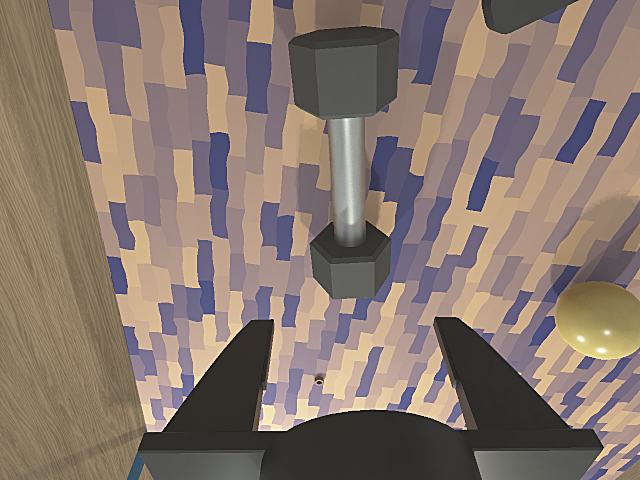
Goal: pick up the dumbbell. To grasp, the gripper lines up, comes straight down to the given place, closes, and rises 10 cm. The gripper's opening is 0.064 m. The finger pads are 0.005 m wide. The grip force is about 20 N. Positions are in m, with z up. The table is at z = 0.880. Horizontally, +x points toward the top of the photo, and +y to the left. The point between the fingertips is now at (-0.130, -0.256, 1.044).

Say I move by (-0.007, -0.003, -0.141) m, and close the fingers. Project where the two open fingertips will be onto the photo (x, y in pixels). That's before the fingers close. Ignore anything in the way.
(299, 181) and (389, 179)

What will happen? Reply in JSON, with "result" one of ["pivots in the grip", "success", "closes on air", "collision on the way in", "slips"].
{"result": "success"}
